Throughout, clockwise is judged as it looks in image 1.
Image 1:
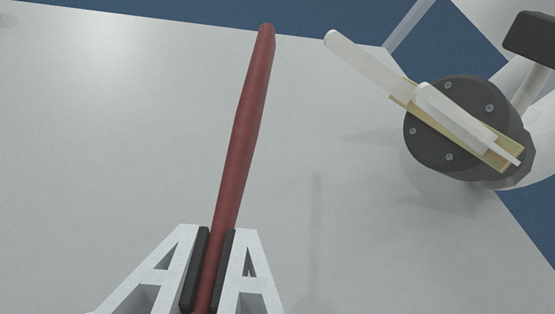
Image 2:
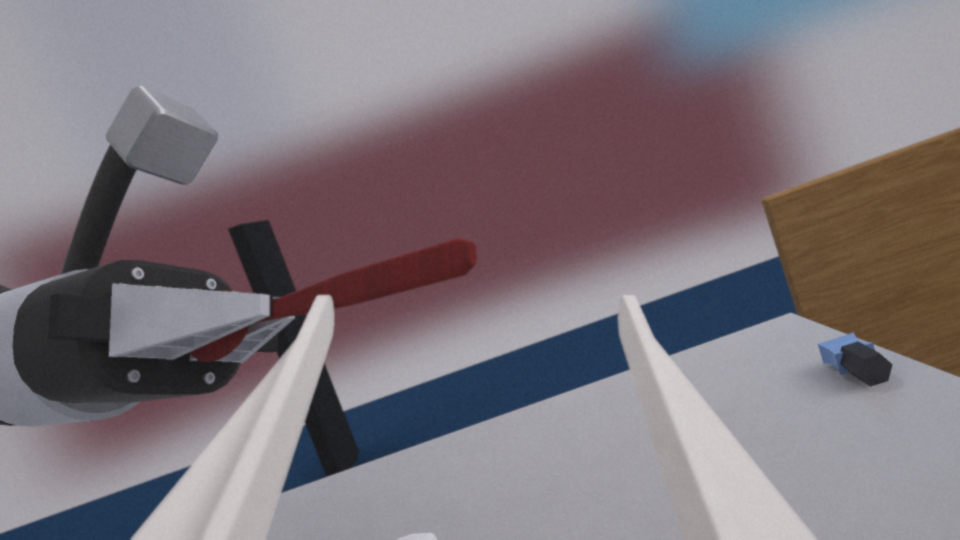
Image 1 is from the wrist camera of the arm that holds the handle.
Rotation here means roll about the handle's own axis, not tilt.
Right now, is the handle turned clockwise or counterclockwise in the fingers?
counterclockwise
